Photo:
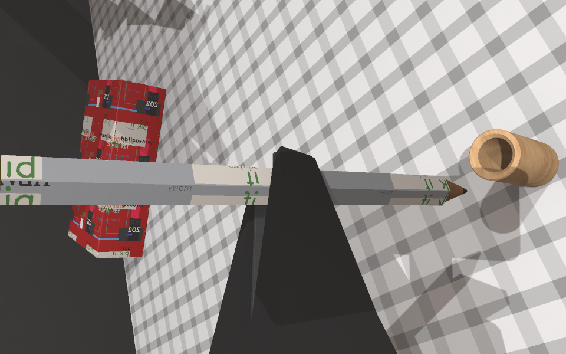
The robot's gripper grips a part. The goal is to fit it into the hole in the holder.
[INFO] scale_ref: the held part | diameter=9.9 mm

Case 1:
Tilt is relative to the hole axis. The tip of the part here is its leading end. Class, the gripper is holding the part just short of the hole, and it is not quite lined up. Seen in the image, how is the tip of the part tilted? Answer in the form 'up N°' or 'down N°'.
up 4°

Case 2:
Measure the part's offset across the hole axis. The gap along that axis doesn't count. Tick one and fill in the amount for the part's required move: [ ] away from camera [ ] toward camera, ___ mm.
Toward camera, 3.0 mm

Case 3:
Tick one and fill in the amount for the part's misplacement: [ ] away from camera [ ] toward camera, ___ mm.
Away from camera, 3.0 mm

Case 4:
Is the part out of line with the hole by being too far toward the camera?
No

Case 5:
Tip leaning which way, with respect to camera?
Toward the camera.

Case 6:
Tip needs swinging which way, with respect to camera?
Away from the camera.

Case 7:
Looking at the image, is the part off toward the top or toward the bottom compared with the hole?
It's off toward the bottom of the image.

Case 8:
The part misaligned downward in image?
Yes

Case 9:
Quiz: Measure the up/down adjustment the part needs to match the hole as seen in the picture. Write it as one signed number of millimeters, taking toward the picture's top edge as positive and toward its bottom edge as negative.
+12.6 mm
